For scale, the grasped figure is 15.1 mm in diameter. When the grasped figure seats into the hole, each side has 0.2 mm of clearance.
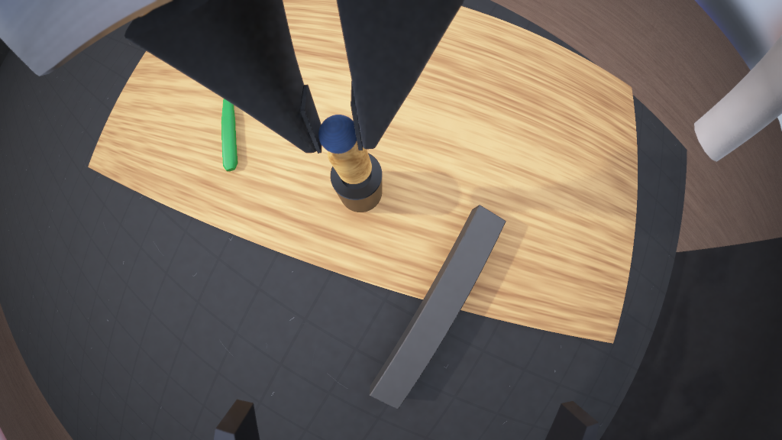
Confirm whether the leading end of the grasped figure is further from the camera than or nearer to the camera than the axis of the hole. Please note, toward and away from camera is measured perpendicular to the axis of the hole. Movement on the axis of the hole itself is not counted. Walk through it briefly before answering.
Leading end at (354,168), hole at (356,174)
Gap along the axis ≈ 16.8 mm
Pushed straight in, it lands at (357,179)
Its miss has a component of 5.4 px nearer to the camera
Scale that way ≈ 1.92 px/mm
Offset = 5.4 / 1.92 = 2.8 mm
So: nearer
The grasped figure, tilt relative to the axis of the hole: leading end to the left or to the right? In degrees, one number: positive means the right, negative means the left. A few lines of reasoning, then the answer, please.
Leading end at (354,168)
30 mm back along its center line: (339,136)
If it were straight, that would be at (347,139)
The difference has a component of 6.7 px to the left
At about 2.92 px/mm, that's 6.7 / 2.92 = 2.3 mm
Its upper end leans asin(2.3 / 30) = 4° that way, so its leading end points to the right
So: 4
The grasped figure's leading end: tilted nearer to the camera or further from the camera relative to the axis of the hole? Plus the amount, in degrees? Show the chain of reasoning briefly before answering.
Leading end at (354,168)
30 mm back along its center line: (339,136)
If it were straight, that would be at (347,139)
The difference has a component of 5.9 px further from the camera
At about 2.58 px/mm, that's 5.9 / 2.58 = 2.3 mm
Its upper end leans asin(2.3 / 30) = 4° that way, so its leading end points nearer to the camera
So: nearer, 4 degrees
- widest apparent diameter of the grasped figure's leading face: 32 px
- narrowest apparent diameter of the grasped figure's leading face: 29 px
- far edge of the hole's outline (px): (352,160)
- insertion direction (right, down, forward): [-0.03, 0.16, 0.99]
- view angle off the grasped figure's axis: 25 degrees
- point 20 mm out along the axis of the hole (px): (352,160)
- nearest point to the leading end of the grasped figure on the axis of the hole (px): (352,162)
